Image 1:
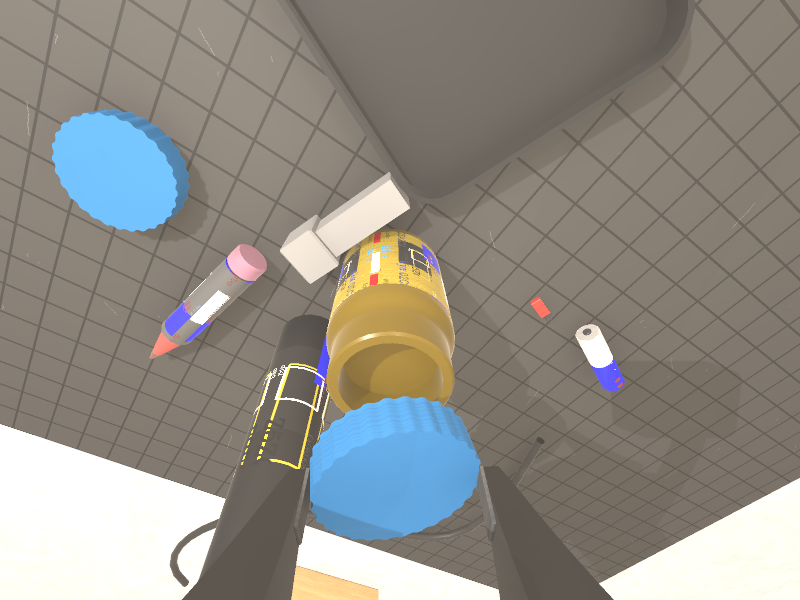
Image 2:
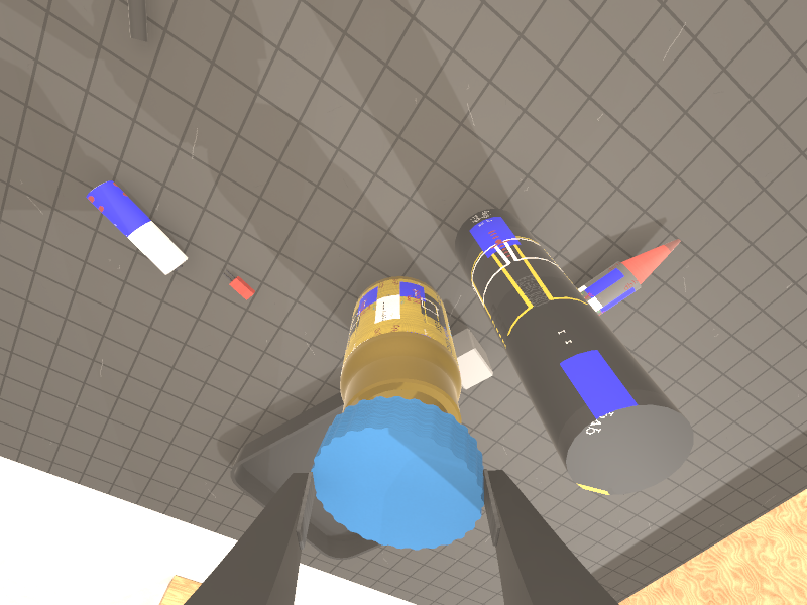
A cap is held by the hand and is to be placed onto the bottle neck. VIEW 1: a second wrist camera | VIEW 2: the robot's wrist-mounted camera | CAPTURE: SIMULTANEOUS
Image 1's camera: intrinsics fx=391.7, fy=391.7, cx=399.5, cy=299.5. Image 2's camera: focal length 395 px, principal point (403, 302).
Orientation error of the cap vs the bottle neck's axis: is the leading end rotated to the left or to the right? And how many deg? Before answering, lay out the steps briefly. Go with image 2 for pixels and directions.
Leading end at (402, 459)
10 mm back along its center line: (396, 484)
If it were straight, that would be at (402, 485)
The difference has a component of 5.9 px to the left
At about 3.18 px/mm, that's 5.9 / 3.18 = 1.9 mm
Its back end leans asin(1.9 / 10) = 11° that way, so its leading end points to the right
So: right, 11°
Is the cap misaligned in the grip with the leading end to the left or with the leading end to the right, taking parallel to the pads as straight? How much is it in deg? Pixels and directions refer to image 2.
right, 11°
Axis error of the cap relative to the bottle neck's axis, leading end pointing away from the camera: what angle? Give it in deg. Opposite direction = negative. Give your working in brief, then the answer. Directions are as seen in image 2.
If it were straight, the cap would be seen about 49° from end-on
It's seen about 49° from end-on
Its back end leans 49 - 49 = 0°
So: 0
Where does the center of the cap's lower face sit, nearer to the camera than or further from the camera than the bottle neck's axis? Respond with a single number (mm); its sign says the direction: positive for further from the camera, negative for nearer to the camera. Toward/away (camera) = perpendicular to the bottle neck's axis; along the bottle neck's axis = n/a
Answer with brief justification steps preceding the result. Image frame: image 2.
Image 2: leading end at (402, 459), bottle neck at (401, 428)
Image 1: leading end at (391, 454), bottle neck at (390, 385)
Let g be the gap along the axis, d the offset away from image 2's camera, and s the offset to the right in image 2
s ≈ 0.0 mm
In image 2 it looks 9.9 mm out along the axis: 0.7 g + 0.71 d = 9.9
In image 1 it looks 23.1 mm out along the axis: 0.69 g - 0.73 d + 0.02 s = 23.1
Solving: g = 23.6 mm, d = -9.3 mm
So: -9.3
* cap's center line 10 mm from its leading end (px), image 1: (396, 481)
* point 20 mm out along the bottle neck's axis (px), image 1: (390, 427)
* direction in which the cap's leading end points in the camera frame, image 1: [-0.20, -0.51, 0.83]
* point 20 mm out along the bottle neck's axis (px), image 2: (402, 470)
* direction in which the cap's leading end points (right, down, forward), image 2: [0.17, -0.44, 0.88]
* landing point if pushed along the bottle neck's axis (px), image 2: (401, 410)
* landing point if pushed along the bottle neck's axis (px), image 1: (391, 403)
